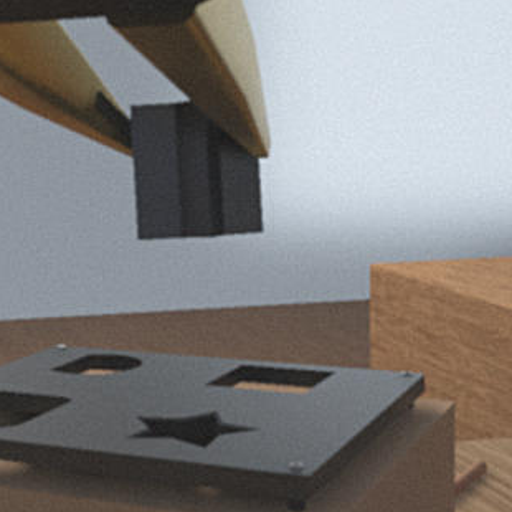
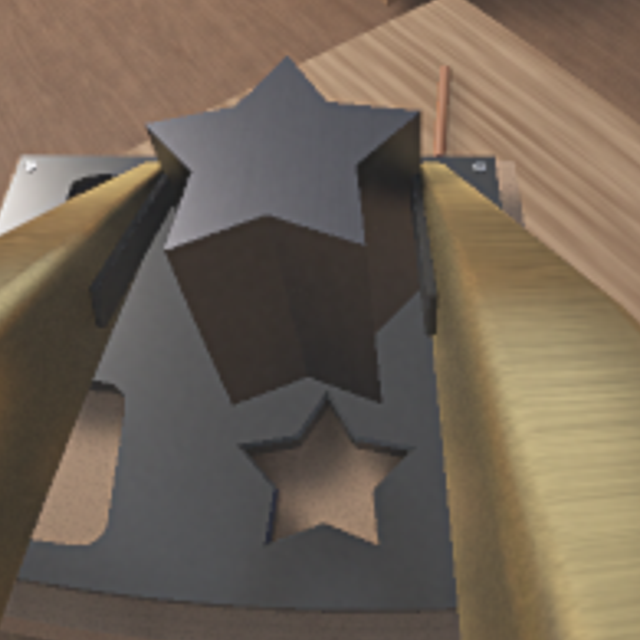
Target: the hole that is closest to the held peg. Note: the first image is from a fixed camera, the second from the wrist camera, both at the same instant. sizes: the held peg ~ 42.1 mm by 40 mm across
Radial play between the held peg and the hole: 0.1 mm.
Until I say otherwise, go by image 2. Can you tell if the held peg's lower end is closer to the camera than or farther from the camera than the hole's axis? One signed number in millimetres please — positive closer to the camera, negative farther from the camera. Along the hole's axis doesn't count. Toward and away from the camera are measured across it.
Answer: -9
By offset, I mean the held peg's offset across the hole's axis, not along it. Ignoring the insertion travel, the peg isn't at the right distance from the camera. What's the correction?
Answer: Bring it closer to the camera.
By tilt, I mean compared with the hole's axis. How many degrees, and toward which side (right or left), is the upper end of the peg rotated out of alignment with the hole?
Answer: 3° to the left
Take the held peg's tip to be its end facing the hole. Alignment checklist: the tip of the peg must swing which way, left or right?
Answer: left
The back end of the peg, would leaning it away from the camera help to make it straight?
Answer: No
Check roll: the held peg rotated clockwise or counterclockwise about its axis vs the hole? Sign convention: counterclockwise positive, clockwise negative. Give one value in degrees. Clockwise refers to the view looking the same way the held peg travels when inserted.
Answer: 0
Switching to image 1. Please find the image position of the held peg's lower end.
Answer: x=196, y=236
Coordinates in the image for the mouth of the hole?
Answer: x=188, y=428
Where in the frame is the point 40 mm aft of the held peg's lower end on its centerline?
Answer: x=189, y=115
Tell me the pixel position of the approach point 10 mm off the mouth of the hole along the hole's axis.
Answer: x=188, y=398
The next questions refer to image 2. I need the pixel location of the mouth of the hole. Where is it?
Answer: x=325, y=474
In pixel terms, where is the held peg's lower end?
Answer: x=311, y=319
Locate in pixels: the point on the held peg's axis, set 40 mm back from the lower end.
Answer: x=278, y=168
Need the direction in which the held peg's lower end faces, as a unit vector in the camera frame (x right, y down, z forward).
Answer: [0.06, 0.72, 0.69]
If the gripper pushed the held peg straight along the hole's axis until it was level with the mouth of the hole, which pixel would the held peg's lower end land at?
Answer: x=327, y=441
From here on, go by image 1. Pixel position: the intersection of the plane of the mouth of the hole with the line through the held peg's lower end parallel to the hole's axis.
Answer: x=200, y=421
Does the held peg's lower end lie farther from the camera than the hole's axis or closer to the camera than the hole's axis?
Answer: farther
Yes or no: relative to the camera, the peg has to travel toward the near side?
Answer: Yes
